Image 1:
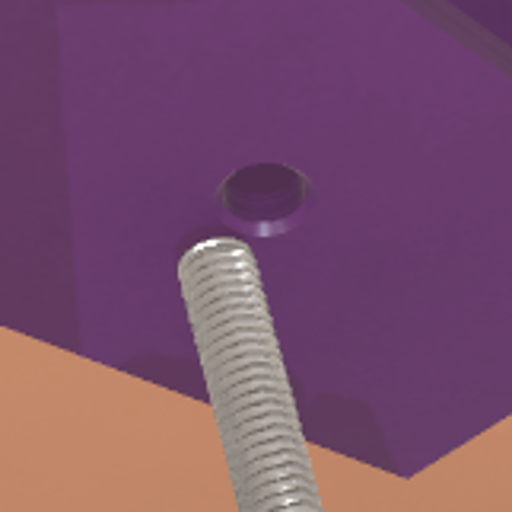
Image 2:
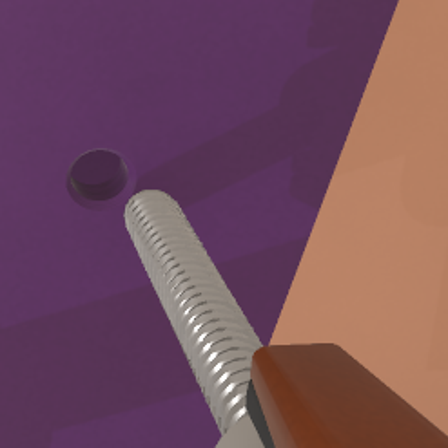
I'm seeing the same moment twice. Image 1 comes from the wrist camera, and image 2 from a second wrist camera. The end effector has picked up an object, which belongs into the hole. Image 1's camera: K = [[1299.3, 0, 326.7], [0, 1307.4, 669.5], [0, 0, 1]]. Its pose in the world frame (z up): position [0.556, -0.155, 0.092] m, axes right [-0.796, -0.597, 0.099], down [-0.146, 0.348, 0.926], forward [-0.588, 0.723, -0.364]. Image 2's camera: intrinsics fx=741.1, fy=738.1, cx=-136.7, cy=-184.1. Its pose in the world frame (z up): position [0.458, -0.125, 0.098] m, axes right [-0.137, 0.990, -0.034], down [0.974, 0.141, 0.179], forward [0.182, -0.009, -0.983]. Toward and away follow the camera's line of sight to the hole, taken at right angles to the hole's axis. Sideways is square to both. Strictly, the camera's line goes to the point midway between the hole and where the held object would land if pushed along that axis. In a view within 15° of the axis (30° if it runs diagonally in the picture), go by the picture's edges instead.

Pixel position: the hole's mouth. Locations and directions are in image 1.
(264, 201)
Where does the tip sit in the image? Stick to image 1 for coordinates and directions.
(215, 262)
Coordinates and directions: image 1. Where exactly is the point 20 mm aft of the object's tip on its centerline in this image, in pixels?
(276, 493)
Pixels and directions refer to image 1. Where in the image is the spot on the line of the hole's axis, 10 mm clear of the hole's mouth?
(276, 313)
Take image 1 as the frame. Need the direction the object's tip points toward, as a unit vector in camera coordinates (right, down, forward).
[-0.24, -0.91, 0.33]
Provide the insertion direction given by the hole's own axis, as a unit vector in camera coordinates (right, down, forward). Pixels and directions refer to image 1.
[-0.10, -0.93, 0.36]
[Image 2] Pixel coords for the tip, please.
(151, 215)
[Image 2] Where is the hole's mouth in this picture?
(101, 179)
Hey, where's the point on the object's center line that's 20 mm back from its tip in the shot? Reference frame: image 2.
(229, 361)
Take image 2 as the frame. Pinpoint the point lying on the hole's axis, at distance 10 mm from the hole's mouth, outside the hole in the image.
(130, 249)
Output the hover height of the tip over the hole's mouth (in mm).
2.6 mm
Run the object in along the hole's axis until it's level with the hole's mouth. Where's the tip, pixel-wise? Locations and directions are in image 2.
(143, 197)
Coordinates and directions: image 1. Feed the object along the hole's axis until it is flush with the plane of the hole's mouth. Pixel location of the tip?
(213, 233)
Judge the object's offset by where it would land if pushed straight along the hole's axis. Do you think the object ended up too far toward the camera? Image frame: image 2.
No
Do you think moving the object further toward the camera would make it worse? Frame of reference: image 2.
No
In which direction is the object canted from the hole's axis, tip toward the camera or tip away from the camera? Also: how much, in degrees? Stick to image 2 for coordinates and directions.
away, 8 degrees
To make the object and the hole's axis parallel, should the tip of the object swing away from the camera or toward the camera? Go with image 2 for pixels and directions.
toward
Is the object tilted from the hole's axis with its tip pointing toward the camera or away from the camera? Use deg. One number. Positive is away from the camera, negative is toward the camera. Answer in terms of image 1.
-1
